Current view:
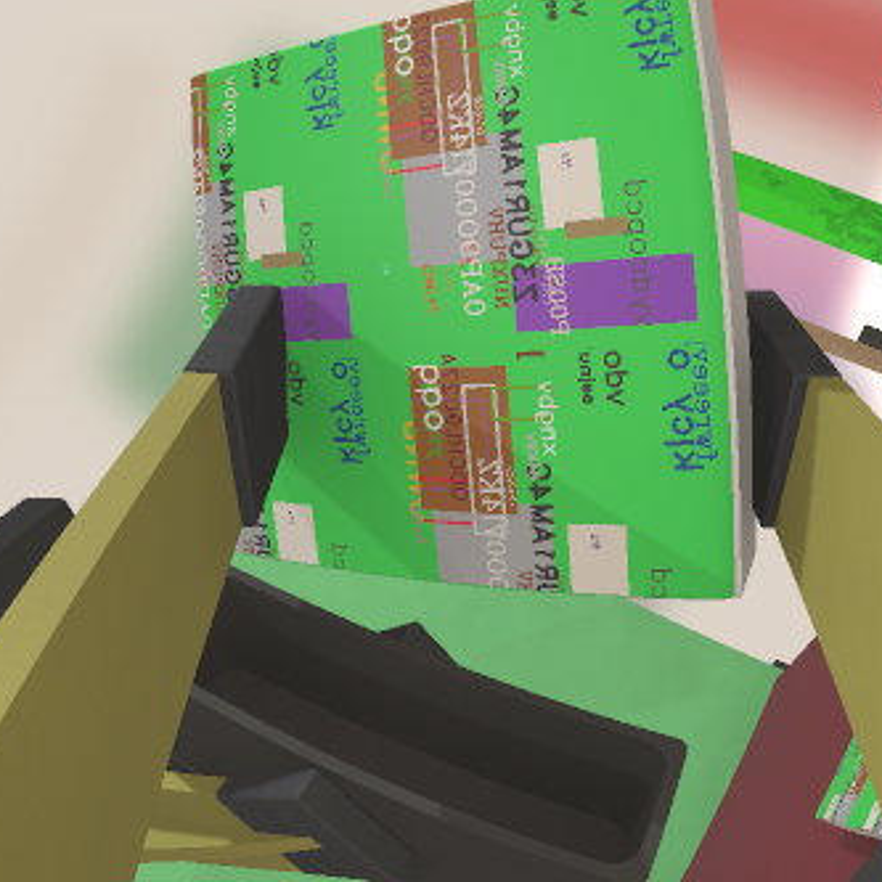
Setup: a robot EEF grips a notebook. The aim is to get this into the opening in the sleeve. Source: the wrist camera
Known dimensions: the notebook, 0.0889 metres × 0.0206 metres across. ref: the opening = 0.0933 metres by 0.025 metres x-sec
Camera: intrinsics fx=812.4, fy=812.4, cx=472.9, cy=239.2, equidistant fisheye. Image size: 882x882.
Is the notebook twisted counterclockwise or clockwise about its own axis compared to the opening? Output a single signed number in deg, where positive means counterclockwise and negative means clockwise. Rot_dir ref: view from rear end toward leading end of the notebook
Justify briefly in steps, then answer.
Across its leading end, its midline runs from [261, 535] to [747, 572]
Matched to the opening, that would run from [254, 538] to [749, 567]
So it's rolled about 3° clockwise
So: -3
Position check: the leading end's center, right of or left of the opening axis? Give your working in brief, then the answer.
Leading end at [471, 560], opening at [391, 713]
Gap along the axis ≈ 24.7 mm
Pushed straight in, it lands at [460, 649]
Its miss has a component of 63.3 px right
Scale that way ≈ 5.73 px/mm
Offset = 63.3 / 5.73 = 11.0 mm
So: right
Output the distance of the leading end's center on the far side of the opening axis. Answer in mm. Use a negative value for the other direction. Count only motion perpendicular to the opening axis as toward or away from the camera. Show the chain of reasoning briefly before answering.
Leading end at [471, 560], opening at [391, 713]
Gap along the axis ≈ 24.7 mm
Pushed straight in, it lands at [460, 649]
Its miss has a component of 69.1 px away from the camera
Scale that way ≈ 4.49 px/mm
Offset = 69.1 / 4.49 = 15.4 mm
So: 15.4
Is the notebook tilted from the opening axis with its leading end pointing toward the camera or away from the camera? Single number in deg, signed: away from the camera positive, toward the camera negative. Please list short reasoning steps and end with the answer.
If it were straight, the notebook would be seen about 43° from end-on
It's seen about 70° from end-on
Its rear end leans 70 - 43 = 27° away from the camera, so its leading end points toward the camera
So: -27
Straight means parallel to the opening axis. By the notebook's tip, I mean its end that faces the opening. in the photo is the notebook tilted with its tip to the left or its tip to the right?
right
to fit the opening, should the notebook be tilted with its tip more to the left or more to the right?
left
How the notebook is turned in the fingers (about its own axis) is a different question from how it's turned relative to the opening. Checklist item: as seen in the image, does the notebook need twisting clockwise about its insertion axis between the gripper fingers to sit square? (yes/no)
No
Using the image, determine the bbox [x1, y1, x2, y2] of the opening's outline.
[132, 566, 673, 871]
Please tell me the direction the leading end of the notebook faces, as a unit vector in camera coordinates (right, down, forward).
[0.08, 1.00, -0.04]
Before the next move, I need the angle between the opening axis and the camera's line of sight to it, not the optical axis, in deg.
32 degrees
